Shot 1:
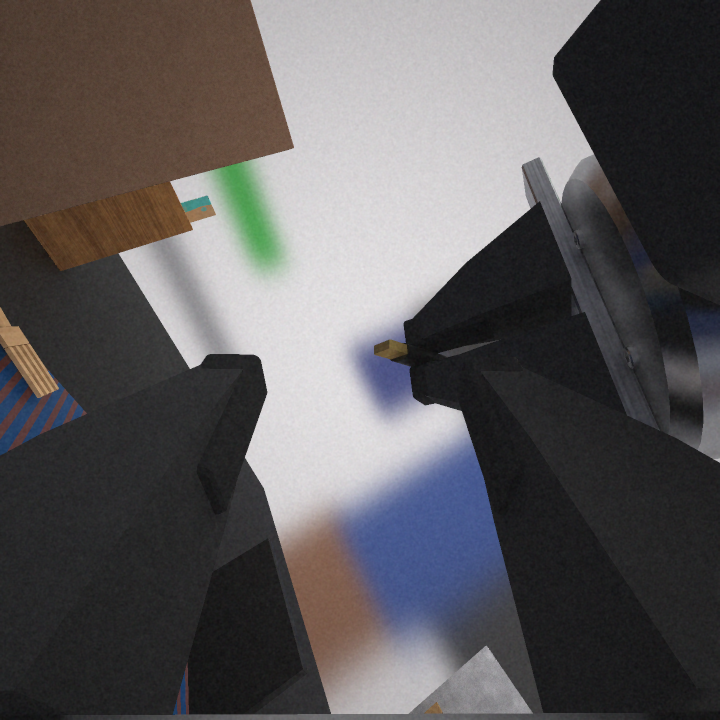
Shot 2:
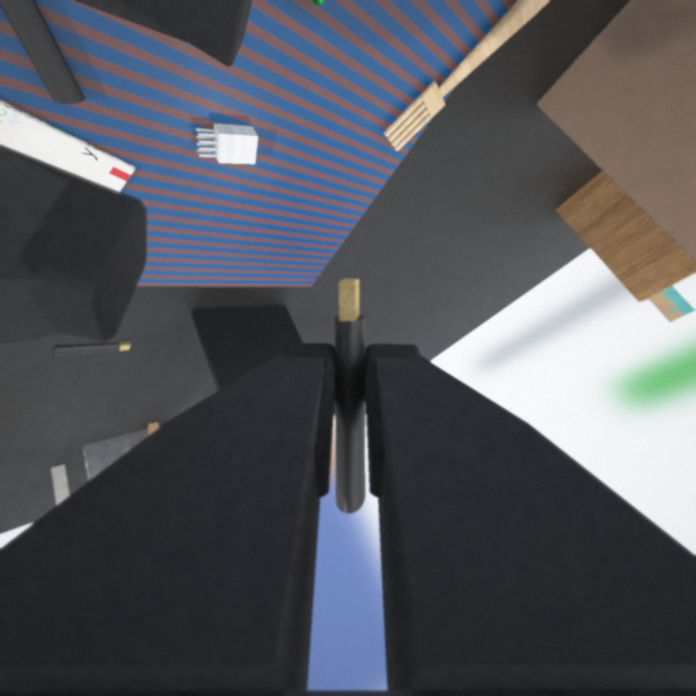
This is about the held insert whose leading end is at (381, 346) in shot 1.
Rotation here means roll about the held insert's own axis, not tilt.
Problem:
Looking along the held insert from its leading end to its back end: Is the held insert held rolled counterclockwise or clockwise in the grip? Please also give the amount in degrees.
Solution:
Clockwise, 7°
